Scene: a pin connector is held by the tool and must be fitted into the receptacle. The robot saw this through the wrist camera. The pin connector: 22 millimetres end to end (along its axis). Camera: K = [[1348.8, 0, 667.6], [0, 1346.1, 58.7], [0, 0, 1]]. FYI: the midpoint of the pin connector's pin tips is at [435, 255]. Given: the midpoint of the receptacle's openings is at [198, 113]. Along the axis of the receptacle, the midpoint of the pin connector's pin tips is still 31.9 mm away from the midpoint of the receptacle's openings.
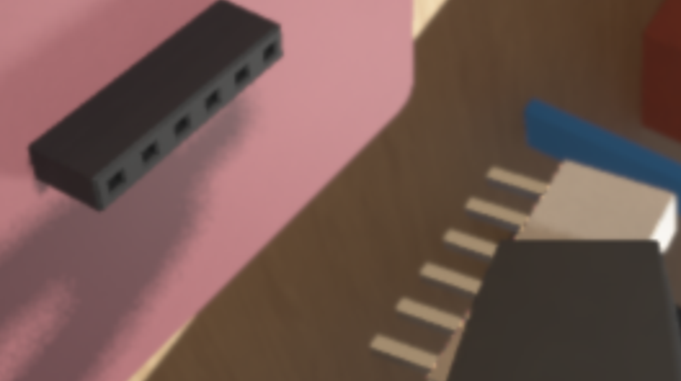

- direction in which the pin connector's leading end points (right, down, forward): [-0.93, -0.26, 0.28]
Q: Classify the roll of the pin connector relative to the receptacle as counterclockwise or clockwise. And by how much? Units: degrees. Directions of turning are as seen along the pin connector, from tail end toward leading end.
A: counterclockwise, 4°
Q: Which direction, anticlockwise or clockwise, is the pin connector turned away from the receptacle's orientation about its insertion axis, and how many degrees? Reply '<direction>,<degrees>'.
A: anticlockwise,4
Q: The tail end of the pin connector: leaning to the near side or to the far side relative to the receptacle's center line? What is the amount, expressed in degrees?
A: near side, 3°
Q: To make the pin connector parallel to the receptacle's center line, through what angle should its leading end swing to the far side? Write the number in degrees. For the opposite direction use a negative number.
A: -3
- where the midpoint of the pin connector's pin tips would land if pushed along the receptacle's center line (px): [202, 141]
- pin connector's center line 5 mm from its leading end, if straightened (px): [474, 274]
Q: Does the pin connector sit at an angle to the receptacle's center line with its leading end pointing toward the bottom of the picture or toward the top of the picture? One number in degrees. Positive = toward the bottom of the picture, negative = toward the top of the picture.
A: +7
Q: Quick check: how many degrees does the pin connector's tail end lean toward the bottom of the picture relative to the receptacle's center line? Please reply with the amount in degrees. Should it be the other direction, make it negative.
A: -7
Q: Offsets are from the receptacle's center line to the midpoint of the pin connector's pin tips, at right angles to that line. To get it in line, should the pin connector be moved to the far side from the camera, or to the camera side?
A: To the camera side, 4 mm.
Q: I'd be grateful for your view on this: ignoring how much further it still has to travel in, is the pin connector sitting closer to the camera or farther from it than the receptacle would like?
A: farther
